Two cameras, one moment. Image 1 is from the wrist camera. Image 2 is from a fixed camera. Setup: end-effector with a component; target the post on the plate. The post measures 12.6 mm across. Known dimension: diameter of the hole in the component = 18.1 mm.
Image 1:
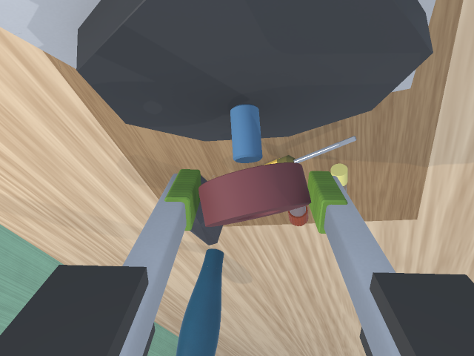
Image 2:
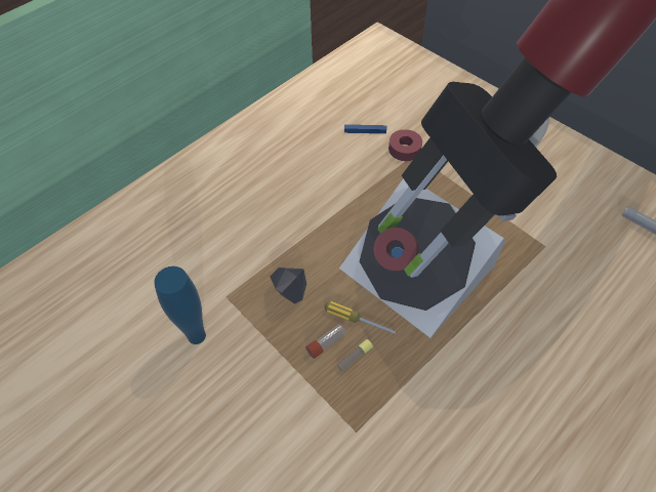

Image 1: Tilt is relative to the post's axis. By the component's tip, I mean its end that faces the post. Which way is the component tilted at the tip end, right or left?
Left
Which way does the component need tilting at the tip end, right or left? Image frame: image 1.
Right
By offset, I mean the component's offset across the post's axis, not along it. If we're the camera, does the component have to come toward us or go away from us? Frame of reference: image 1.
away from us
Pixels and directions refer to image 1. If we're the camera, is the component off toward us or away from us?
toward us
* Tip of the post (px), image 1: x=247, y=160
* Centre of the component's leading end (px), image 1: x=249, y=178
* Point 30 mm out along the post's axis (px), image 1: x=252, y=231
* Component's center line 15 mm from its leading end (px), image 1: x=258, y=214
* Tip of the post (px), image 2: x=397, y=252
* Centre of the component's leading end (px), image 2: x=397, y=249
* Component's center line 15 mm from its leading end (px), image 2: x=395, y=249
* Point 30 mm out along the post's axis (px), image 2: x=389, y=247
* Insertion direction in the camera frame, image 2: [0.35, 0.18, 0.92]
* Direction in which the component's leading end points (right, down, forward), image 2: [0.28, 0.06, 0.96]
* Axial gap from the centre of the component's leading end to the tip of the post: 8.6 mm
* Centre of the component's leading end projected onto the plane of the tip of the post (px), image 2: x=399, y=251
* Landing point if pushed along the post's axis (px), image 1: x=248, y=158
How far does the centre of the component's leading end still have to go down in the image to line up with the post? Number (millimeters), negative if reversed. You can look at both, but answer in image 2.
1.4
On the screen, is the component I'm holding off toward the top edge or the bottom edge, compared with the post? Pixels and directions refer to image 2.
top
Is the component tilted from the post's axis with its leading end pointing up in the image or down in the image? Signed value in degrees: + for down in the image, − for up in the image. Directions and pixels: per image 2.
-8
